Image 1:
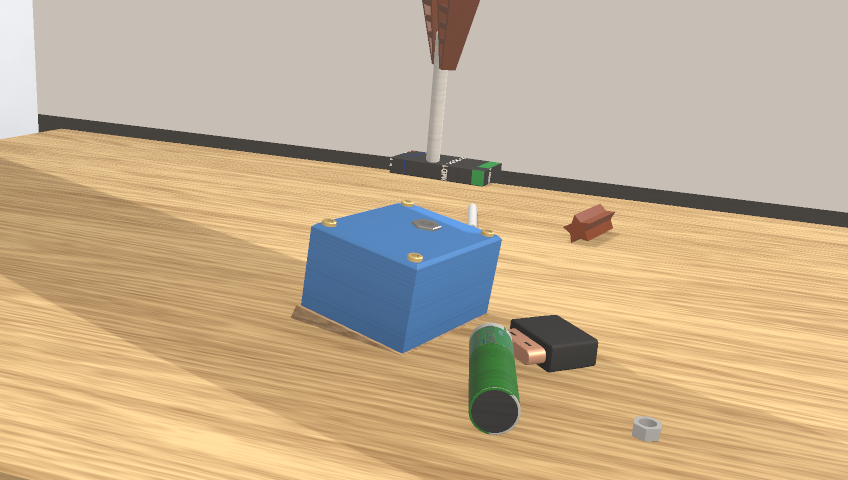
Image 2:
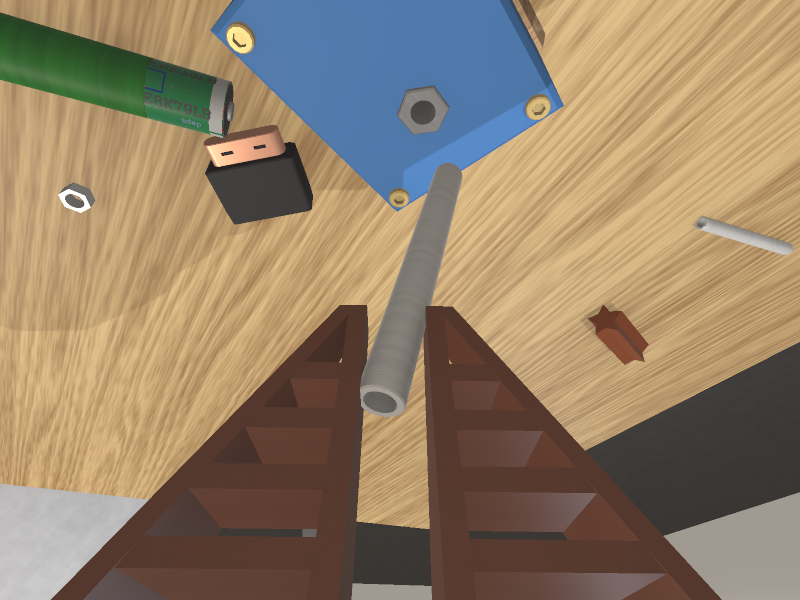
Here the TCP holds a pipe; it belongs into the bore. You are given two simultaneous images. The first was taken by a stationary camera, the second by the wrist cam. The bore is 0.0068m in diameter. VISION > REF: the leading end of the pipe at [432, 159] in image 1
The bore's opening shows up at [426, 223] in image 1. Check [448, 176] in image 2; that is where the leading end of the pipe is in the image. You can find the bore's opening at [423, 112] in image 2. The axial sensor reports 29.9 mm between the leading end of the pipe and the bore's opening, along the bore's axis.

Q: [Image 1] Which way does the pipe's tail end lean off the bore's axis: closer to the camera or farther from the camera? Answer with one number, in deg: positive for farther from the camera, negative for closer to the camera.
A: -14.4
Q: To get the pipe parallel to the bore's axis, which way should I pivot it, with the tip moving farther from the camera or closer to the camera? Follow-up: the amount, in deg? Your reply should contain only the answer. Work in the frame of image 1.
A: 14.4° closer
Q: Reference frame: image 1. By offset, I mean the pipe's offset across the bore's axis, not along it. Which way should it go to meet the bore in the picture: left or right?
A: Right
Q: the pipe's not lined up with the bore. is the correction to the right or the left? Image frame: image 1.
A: to the right
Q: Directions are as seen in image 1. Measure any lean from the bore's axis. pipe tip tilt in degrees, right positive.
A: 4.3
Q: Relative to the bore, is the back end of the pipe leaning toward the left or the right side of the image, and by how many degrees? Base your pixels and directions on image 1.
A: Toward the left side, 4.3 degrees
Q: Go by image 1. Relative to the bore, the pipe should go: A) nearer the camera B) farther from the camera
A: A
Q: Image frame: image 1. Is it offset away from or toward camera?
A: Away
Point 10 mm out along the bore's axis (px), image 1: [430, 203]
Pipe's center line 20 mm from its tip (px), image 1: [436, 120]
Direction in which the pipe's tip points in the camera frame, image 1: [-0.07, 0.83, 0.55]
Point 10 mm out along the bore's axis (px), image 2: [424, 132]
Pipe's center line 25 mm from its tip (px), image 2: [429, 238]
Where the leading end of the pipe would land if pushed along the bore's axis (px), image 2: [441, 109]
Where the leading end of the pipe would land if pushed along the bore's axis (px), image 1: [422, 219]
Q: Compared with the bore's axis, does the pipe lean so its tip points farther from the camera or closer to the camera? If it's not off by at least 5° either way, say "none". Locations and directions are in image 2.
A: Farther
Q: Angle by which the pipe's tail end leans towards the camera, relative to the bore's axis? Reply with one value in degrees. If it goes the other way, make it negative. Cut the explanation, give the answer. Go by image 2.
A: 10.5
